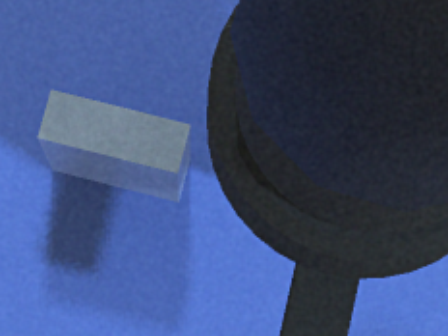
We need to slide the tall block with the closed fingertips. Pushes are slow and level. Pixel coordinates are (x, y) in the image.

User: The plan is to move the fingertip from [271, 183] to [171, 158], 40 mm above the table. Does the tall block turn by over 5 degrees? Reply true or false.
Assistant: false
